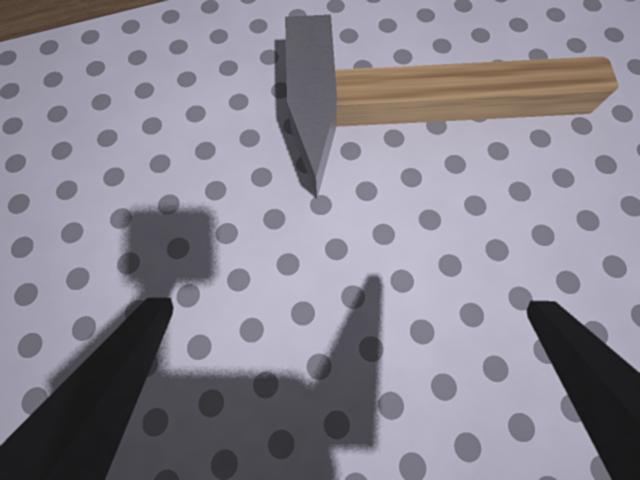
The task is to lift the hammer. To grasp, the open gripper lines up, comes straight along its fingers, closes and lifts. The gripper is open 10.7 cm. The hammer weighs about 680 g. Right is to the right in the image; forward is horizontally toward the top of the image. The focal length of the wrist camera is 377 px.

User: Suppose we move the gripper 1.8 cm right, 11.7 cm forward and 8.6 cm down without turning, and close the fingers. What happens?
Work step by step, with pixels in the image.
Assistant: Open fingertips: (278, 131) and (453, 132)
Their height above the table: 1.6 cm
Way in: clear.
The fingers overlap it by 2.4 cm from their tips.
Width at the pads: 2.4 cm
Once gripped, the pads press on it about 15° from head-on.
Weight: about 680 g
Center of mass: (326, 91)
That's more twist than the pads can resist.
Answer: It swings in the fingers, since they grip too far from its center of mass.
